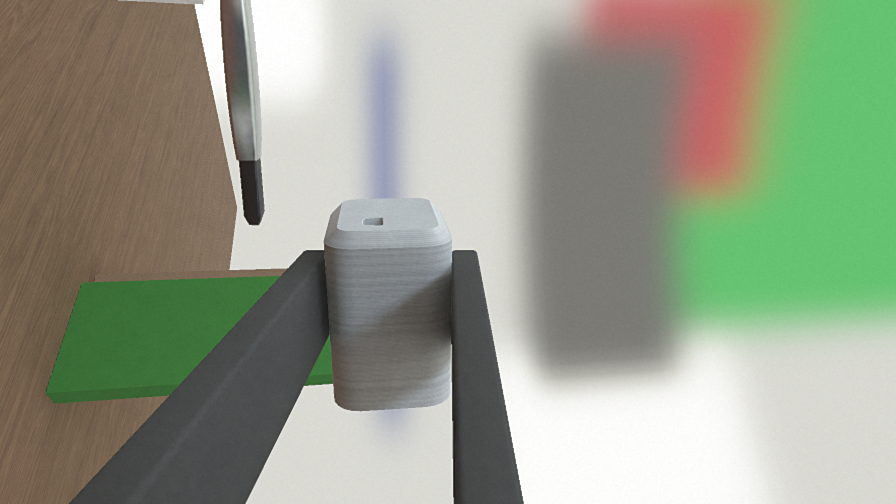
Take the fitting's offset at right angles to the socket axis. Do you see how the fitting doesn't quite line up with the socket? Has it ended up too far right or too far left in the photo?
It's ended up too far left.
